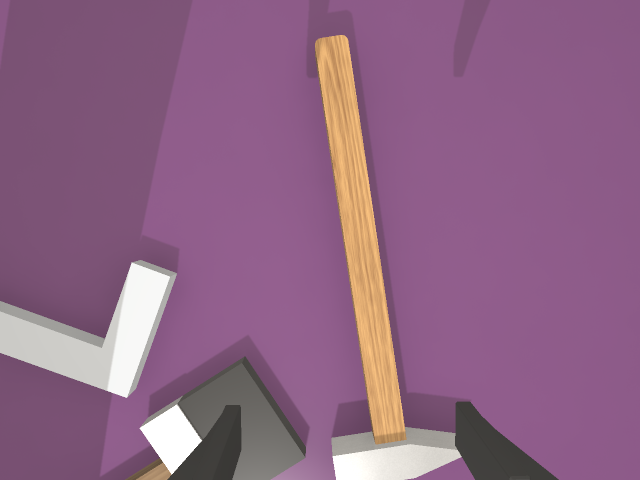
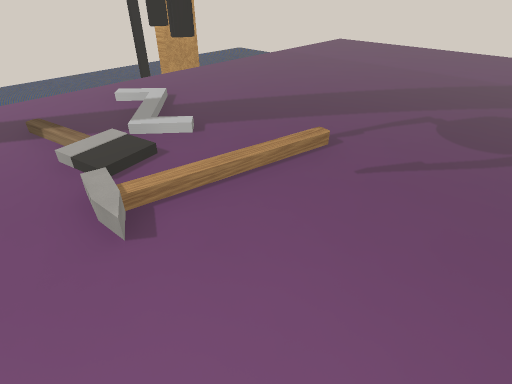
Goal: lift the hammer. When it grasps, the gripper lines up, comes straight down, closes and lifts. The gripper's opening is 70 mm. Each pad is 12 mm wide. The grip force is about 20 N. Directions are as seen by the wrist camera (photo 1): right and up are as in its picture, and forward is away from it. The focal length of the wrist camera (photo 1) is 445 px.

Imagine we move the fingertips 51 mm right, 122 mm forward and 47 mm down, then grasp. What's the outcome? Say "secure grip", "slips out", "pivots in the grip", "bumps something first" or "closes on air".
secure grip

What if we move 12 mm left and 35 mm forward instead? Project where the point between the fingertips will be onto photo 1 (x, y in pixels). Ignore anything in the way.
[312, 389]

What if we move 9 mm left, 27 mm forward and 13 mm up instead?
[320, 364]
